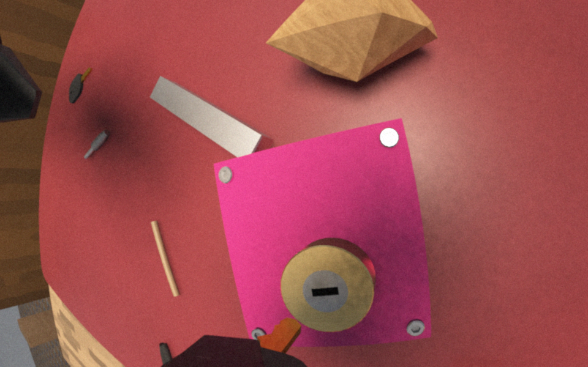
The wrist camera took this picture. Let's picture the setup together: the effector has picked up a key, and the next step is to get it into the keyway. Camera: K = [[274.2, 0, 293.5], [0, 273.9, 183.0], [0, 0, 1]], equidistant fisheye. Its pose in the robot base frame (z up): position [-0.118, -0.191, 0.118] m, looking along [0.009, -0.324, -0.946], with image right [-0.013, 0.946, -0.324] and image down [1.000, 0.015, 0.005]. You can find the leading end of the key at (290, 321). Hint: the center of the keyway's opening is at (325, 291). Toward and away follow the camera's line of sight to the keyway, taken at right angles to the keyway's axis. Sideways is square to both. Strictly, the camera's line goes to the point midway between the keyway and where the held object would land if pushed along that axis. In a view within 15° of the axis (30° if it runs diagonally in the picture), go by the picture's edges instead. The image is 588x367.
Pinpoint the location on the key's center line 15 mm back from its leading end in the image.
(268, 346)

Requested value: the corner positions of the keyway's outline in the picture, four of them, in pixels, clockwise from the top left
(311, 288), (337, 286), (339, 294), (312, 296)

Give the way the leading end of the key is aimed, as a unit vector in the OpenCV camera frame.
[0.33, 0.05, 0.94]

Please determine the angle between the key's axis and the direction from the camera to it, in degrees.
32.1°

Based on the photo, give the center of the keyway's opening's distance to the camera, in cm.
8.4 cm

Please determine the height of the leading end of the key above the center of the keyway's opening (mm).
10.5 mm

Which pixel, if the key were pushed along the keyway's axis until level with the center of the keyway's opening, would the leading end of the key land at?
(302, 306)

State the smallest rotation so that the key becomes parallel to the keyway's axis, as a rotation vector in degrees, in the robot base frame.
[0, 3, 0]

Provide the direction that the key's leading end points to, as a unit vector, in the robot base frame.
[0.06, 0.00, -1.00]

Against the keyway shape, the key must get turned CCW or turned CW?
CCW

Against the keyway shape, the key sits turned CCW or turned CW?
CW

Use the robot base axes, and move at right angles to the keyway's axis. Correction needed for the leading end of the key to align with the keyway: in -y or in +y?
+y

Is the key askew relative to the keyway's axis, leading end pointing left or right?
right

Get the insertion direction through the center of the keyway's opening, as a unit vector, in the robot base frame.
[0.00, 0.00, -1.00]

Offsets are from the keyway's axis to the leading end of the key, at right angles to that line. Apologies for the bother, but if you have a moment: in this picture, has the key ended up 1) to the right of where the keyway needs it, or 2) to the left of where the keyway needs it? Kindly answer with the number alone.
2

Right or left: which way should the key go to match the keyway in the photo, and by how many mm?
Right, 3.3 mm

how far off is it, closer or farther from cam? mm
farther, 8.7 mm

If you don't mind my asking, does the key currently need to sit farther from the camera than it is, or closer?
closer

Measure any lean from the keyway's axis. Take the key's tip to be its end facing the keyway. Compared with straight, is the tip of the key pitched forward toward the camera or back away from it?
The tip is pitched back away from the camera.
